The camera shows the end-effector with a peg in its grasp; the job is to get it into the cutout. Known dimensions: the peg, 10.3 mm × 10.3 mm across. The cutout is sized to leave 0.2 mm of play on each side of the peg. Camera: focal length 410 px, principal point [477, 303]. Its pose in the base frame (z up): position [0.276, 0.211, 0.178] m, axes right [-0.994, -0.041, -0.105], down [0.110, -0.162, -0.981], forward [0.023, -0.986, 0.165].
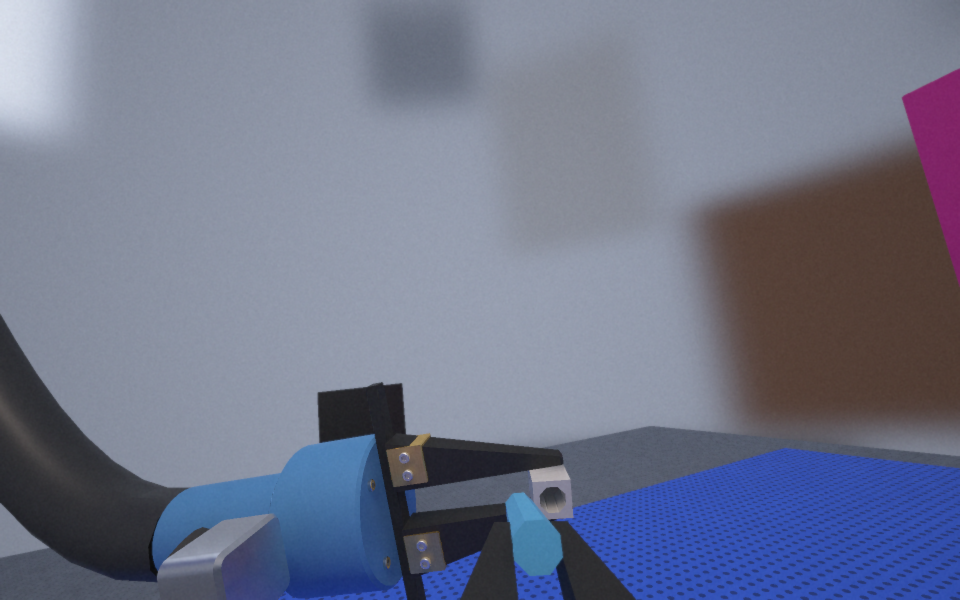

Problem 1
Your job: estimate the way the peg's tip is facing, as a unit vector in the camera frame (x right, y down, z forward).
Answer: [0.04, 0.35, 0.93]
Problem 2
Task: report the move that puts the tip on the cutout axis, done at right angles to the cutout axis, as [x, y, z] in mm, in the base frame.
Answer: [-14.3, -0.7, -4.6]
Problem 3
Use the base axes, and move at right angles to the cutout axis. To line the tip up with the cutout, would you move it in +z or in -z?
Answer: -z
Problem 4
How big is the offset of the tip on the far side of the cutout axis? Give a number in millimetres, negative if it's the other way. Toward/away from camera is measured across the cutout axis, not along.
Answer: -6.6
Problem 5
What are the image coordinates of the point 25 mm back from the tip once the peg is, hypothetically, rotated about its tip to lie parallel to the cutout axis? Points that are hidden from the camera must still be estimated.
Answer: [525, 546]
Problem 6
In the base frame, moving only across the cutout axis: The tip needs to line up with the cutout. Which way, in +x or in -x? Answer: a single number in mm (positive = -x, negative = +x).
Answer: 14.3
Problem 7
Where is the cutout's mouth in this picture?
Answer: [552, 499]
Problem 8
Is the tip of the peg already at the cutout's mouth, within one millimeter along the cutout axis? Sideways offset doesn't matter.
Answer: No
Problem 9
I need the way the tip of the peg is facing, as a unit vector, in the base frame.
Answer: [0.02, -0.98, -0.20]
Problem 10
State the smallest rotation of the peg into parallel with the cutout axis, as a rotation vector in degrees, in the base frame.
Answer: [-20, 0, -1]
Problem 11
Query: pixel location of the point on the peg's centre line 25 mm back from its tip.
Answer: [523, 516]
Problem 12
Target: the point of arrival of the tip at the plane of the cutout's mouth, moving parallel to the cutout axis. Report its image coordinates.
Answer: [516, 491]
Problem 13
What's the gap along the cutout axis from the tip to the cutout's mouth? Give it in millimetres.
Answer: 13.2 mm
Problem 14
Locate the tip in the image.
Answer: [519, 507]
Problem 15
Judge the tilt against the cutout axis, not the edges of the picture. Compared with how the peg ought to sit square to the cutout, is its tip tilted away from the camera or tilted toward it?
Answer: Away from the camera
